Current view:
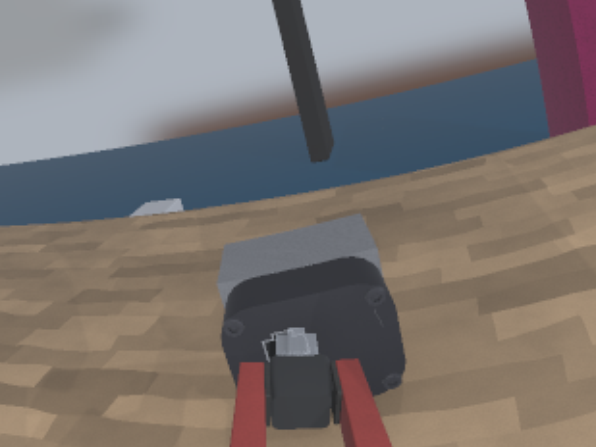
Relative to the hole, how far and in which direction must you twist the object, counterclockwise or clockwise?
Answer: Twist it 13.7° counterclockwise.
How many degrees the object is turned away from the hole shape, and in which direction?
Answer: 13.7° clockwise
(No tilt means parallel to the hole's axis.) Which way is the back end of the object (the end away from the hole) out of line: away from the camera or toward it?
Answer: Away from the camera
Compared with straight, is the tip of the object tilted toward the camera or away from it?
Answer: The tip is tilted 3.3° toward the camera.
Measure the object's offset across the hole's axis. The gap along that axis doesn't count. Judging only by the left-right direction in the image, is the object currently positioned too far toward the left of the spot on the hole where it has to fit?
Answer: No
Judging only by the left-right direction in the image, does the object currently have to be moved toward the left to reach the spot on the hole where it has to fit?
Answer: Yes
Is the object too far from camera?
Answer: No
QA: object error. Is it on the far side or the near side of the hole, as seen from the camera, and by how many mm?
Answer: Near side, 4.1 mm
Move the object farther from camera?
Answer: Yes
